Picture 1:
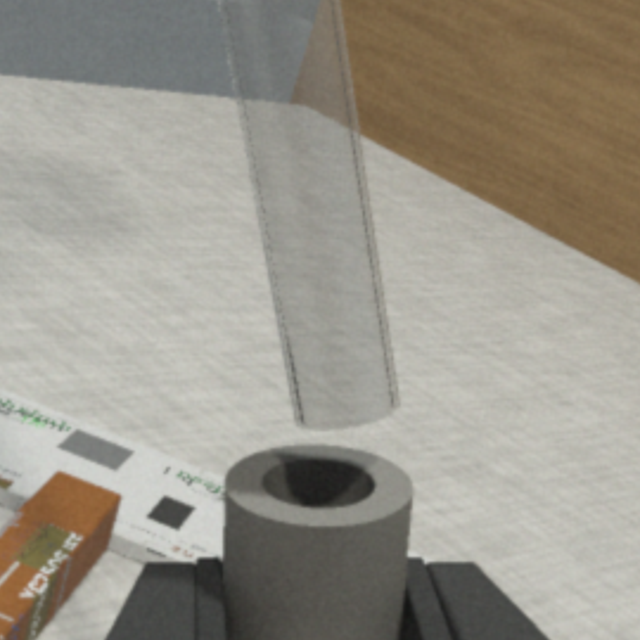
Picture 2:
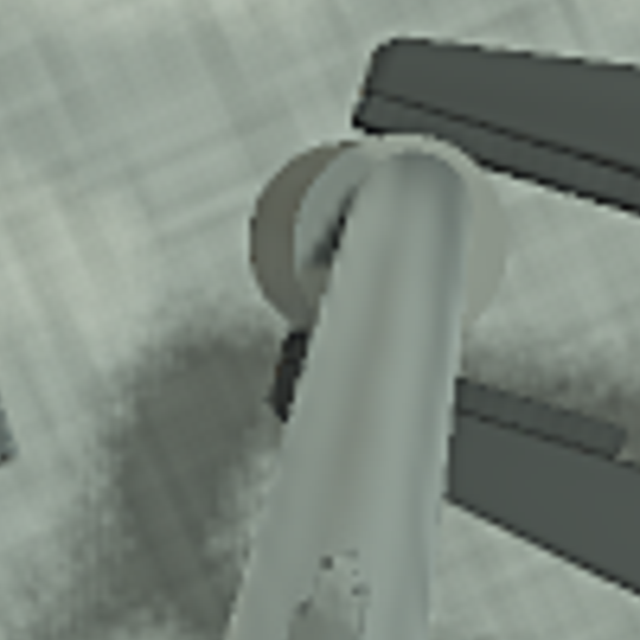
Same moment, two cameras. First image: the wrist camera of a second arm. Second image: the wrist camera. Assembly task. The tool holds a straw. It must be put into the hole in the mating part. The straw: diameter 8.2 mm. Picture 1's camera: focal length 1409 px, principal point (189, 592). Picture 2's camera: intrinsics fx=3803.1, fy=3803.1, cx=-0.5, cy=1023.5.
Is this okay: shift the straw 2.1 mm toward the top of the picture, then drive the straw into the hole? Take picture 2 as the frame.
Not yet. That move goes the wrong way. Tilt the straw's back end 9 degrees right and 9 degrees toward the top of the picture, pivoting on its leading end. Move the straw 2.1 mm toward the bottom of the picture. Then push it straight in.
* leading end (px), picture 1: (347, 412)
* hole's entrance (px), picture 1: (318, 482)
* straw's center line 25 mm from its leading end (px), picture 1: (290, 72)
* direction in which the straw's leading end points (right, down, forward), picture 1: [0.20, 0.90, 0.39]
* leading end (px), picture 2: (411, 212)
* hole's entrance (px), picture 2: (401, 244)
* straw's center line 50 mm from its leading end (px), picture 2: (381, 364)
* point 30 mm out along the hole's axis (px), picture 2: (467, 249)
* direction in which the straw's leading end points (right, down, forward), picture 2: [0.13, -0.36, 0.92]
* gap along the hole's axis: 5.7 mm
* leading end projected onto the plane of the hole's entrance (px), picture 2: (400, 212)
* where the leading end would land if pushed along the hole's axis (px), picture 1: (343, 479)
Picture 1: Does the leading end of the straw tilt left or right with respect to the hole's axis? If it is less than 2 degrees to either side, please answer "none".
right
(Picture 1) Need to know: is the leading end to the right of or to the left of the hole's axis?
right
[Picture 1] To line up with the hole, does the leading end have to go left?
yes
